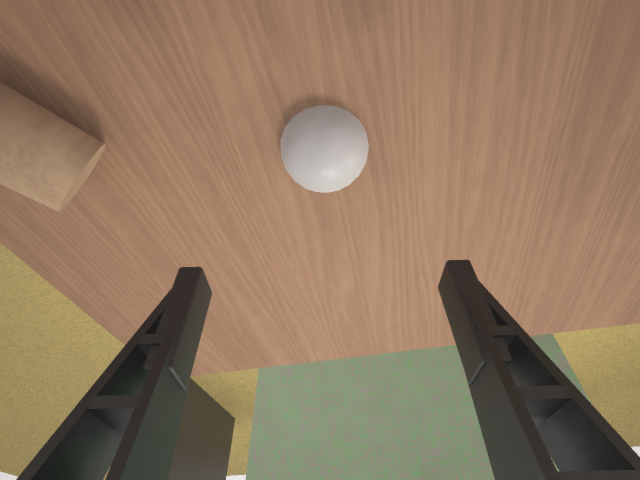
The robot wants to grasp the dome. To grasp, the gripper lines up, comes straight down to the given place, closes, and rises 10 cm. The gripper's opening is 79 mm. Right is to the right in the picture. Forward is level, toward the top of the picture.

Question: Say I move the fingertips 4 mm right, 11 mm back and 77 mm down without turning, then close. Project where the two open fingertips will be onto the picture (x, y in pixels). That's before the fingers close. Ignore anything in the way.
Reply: (252, 179) and (404, 175)

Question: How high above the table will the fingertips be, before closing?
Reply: 14 mm

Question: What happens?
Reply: It slips out of the fingers as they lift.

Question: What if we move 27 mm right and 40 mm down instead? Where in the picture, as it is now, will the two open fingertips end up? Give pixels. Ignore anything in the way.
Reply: (292, 205) and (479, 200)

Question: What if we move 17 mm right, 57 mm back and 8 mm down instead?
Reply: (274, 343) and (442, 339)

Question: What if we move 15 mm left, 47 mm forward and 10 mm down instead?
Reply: (122, 140) and (419, 132)

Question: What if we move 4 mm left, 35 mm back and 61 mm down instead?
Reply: (240, 234) and (387, 230)

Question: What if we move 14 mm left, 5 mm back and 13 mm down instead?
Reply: (181, 261) and (391, 255)

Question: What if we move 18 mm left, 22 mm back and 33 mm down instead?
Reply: (194, 254) and (369, 250)

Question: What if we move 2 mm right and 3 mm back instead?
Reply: (215, 285) and (444, 280)
